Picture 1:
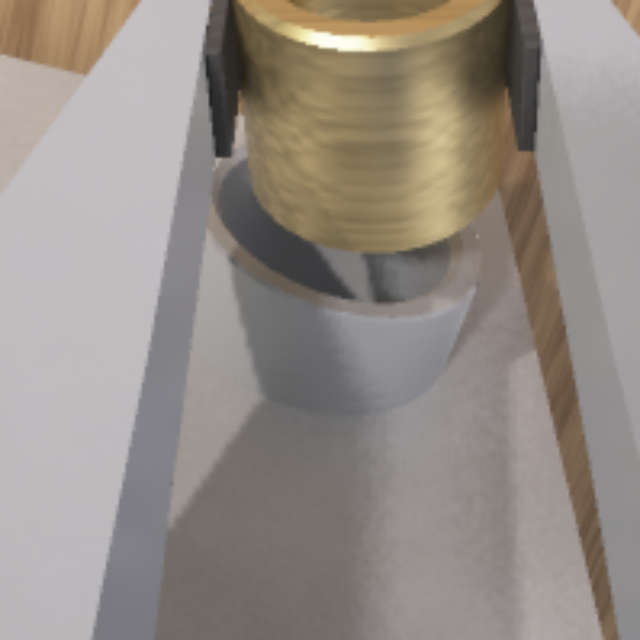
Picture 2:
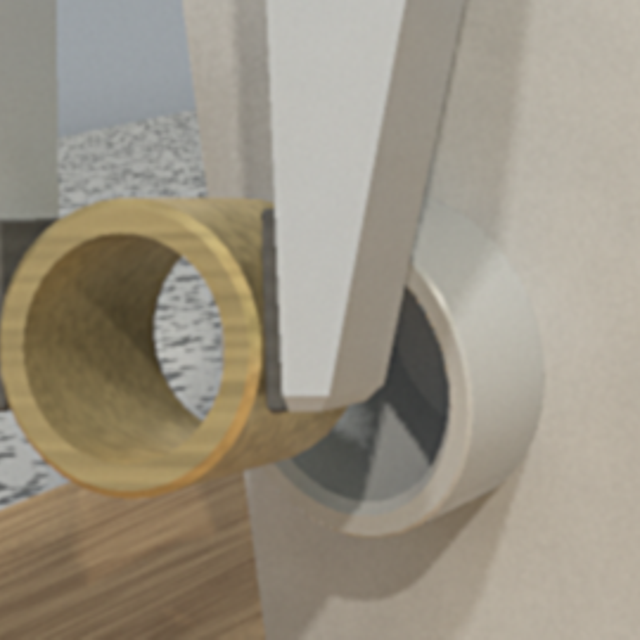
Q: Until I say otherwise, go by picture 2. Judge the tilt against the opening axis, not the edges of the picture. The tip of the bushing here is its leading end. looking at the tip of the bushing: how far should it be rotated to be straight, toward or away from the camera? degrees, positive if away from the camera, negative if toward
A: -20.6°
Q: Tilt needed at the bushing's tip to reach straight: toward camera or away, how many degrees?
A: Toward, 20.6°
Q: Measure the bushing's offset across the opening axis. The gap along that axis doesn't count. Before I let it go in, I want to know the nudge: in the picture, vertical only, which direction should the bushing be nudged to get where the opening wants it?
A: Down
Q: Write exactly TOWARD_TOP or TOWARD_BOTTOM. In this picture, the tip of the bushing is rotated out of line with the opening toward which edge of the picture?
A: TOWARD_BOTTOM
